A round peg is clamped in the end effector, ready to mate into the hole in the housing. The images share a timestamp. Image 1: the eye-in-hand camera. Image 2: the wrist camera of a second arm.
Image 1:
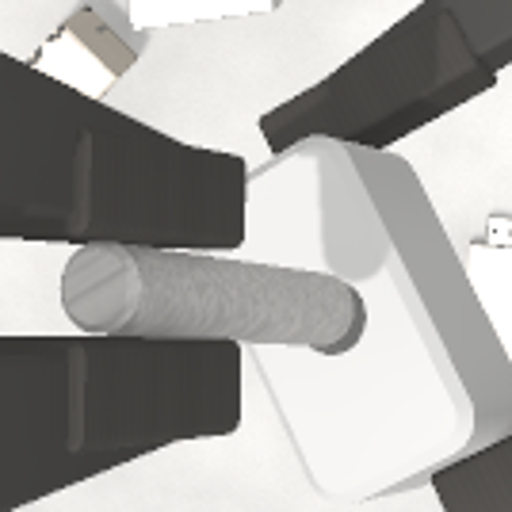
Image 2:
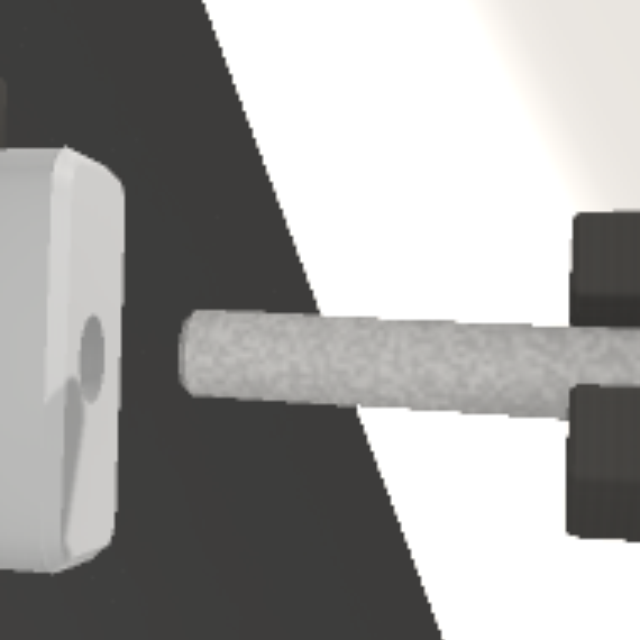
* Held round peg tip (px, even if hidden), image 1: [322, 309]
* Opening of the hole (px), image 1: [330, 317]
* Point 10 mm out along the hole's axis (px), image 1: [295, 316]
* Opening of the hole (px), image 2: [92, 359]
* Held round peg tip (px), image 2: [186, 351]
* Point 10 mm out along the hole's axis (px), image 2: [190, 362]
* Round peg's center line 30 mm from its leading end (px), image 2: [522, 370]
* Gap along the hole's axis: 10 mm
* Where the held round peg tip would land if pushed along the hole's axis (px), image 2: [83, 349]
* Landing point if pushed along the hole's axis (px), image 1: [358, 310]
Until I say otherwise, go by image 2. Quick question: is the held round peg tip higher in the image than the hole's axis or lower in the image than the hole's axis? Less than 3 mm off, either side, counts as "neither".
neither
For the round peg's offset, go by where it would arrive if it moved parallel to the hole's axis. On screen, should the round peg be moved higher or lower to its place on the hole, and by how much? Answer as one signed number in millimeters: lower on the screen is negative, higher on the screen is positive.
-1 mm
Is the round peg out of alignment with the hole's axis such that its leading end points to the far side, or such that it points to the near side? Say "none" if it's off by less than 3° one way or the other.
none
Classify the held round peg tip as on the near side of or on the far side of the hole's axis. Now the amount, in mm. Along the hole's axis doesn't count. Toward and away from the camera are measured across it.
Near side, 3 mm
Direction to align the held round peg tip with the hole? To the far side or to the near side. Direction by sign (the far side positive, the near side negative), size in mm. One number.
3
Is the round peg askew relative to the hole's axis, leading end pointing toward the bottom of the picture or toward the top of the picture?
Up
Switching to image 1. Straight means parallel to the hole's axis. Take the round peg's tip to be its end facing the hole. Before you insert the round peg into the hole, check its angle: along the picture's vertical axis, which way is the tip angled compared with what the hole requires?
Down
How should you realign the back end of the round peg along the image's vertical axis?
Tilt it down
